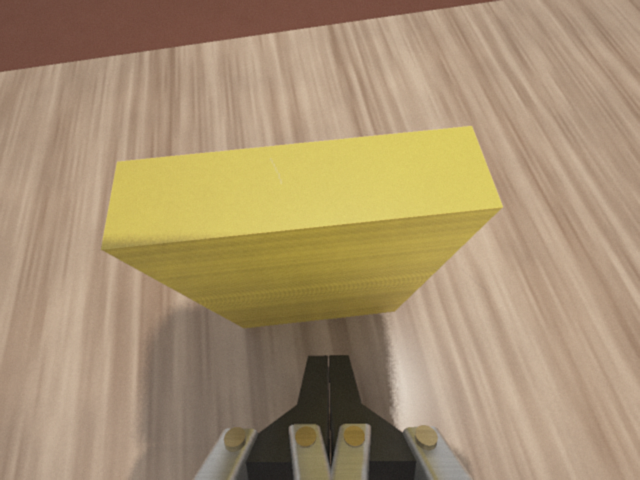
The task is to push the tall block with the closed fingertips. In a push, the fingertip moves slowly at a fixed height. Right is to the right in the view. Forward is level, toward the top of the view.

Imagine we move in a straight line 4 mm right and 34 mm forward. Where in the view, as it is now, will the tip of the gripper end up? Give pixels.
(340, 278)

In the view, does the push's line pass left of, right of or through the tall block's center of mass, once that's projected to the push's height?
Right of it

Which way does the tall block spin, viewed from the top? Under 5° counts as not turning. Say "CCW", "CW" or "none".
CCW

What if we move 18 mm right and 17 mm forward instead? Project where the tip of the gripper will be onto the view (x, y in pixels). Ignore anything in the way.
(384, 329)

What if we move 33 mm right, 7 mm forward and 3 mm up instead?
(437, 361)
